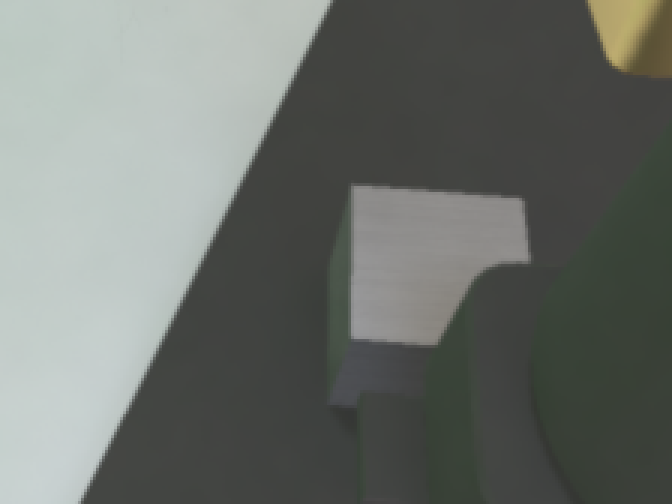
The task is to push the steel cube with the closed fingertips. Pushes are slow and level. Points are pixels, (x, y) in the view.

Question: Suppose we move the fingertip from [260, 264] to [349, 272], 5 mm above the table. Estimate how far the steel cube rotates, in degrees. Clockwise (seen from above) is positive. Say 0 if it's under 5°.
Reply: 16
